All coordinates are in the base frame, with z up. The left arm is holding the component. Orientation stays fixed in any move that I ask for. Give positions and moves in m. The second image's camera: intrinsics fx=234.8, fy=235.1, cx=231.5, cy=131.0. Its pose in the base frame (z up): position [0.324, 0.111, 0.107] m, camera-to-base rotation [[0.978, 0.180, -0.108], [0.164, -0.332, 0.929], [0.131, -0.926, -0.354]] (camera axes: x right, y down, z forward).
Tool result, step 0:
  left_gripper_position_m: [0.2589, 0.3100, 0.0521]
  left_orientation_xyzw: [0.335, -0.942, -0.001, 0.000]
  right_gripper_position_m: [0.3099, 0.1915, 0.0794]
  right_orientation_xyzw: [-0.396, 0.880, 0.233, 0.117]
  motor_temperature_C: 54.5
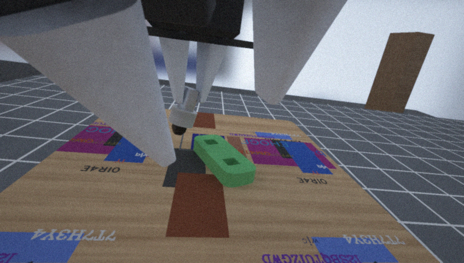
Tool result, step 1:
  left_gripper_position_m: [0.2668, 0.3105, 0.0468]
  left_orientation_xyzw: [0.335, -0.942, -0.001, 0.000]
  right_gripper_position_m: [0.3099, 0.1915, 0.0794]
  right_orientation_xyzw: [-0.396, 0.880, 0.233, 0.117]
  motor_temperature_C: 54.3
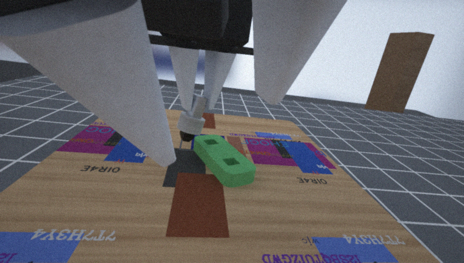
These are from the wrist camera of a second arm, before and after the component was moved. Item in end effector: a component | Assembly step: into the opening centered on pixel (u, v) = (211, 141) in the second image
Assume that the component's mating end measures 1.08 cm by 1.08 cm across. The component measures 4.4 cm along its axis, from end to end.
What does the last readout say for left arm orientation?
[0.335, -0.942, -0.001, 0.000]
